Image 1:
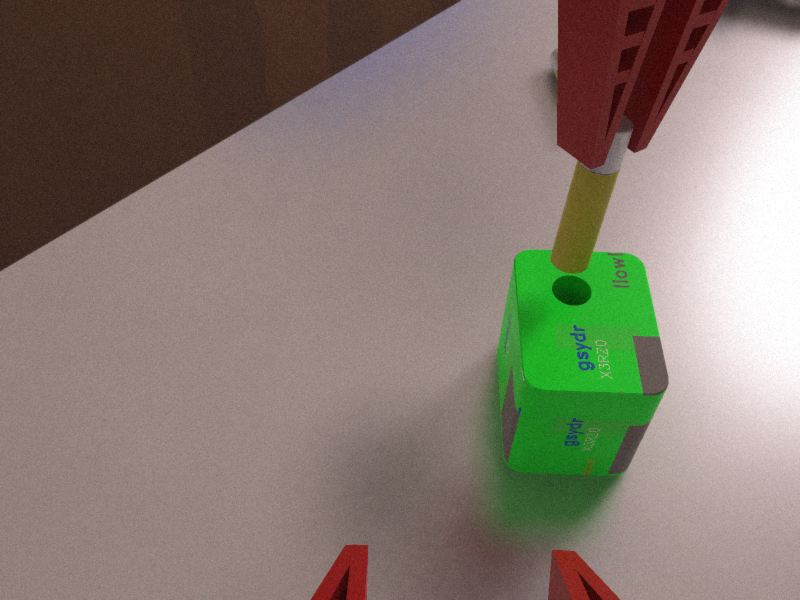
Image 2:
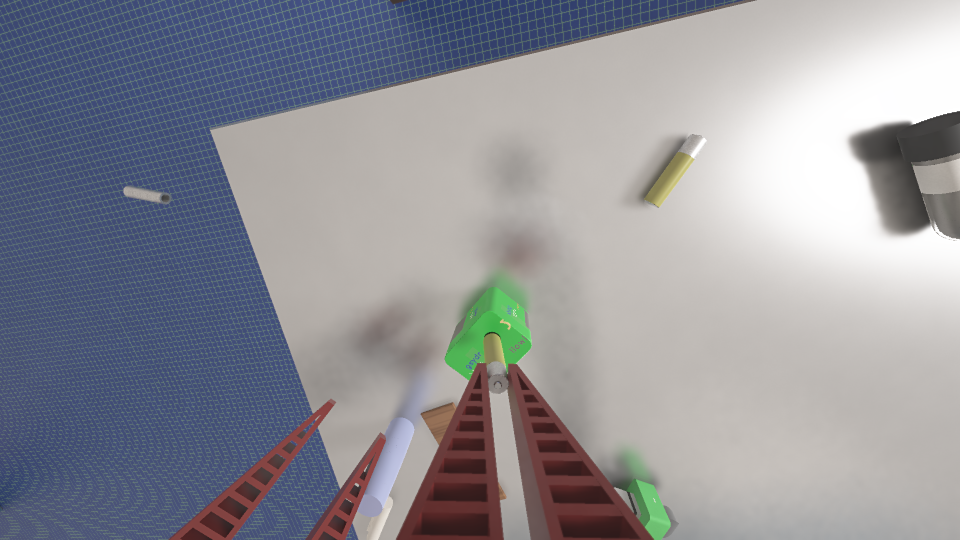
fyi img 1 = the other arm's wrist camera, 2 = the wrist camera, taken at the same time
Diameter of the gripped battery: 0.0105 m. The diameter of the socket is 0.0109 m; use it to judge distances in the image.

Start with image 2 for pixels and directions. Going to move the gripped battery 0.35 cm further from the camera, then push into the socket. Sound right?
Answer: Not yet. Tilt the gripped battery's tail end 6.6° to the left and 3.7° further from the camera, pivoting on its tip. Then make that move, and guide it straight in.
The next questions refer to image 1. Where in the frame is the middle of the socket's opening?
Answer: (571,290)
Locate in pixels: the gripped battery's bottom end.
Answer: (569,261)
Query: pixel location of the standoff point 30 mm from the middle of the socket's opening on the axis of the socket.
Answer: (593,212)
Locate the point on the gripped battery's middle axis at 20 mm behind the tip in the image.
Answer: (586,202)
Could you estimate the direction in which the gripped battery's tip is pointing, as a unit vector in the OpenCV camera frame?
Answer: [-0.09, 0.72, 0.69]
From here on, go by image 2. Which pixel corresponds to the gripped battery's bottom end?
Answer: (491,341)
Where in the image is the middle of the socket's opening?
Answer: (492,339)
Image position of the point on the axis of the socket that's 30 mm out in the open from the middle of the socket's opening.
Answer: (488,367)
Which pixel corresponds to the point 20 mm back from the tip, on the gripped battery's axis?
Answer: (494,358)
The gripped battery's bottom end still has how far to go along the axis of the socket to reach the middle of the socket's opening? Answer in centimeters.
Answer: 0.84 cm
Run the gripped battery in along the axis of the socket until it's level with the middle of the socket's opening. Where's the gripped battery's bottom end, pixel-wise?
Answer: (492,334)
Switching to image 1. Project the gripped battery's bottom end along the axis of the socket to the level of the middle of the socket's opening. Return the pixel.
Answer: (563,281)
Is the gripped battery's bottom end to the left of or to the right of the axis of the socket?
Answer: left
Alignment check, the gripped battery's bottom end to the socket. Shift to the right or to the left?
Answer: right
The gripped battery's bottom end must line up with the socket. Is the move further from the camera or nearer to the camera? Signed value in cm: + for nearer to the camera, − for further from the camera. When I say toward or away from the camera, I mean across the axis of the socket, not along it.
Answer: 0.23
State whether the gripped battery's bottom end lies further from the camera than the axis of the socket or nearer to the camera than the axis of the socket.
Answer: further
